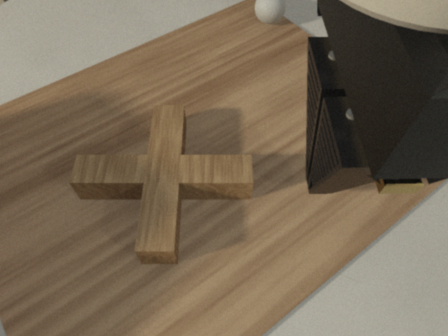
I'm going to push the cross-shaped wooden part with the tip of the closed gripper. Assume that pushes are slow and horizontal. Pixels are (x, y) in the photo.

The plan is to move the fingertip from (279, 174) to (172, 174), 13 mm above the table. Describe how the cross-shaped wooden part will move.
It slides along with almost no turn.
